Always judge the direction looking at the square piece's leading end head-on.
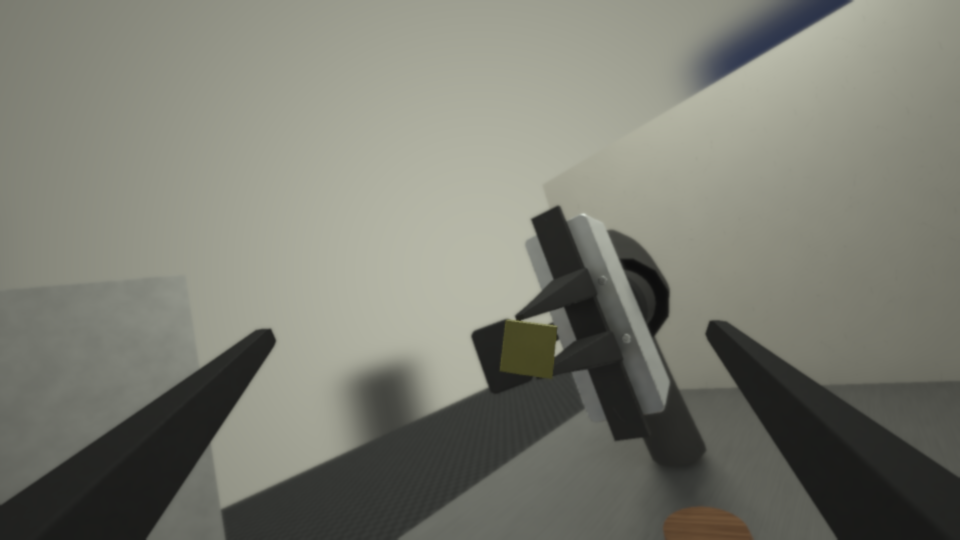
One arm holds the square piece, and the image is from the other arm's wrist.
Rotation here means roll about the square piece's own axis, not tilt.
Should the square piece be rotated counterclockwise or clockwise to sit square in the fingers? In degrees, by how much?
Counterclockwise, 26.1°
